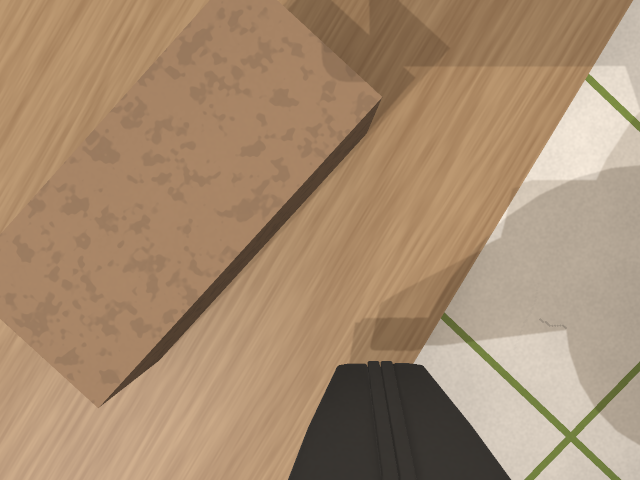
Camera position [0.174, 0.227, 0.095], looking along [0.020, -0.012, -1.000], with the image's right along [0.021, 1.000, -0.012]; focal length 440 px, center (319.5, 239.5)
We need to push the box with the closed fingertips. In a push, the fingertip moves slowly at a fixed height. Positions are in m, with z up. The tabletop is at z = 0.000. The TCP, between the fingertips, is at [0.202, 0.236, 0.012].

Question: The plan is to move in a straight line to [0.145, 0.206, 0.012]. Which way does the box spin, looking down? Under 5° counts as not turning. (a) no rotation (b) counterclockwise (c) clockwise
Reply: b

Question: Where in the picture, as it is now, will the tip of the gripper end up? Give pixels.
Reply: [208, 77]

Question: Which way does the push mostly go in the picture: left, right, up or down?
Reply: up

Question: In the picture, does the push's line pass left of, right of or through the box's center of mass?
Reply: Right of it
